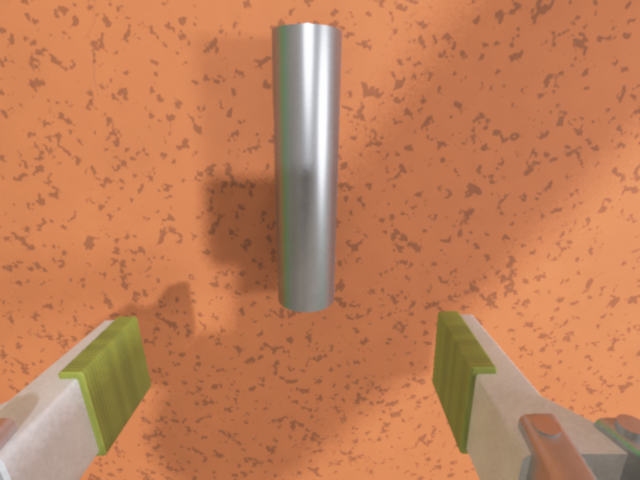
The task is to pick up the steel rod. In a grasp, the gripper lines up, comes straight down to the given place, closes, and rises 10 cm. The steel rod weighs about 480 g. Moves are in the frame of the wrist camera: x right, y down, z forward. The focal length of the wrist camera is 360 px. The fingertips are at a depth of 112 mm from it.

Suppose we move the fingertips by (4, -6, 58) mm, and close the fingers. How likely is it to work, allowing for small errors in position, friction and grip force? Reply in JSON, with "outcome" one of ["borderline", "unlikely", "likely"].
{"outcome": "borderline"}

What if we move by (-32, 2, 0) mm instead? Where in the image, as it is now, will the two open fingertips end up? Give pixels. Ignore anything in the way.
(44, 358) and (331, 354)

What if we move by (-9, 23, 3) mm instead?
(121, 420) and (403, 418)
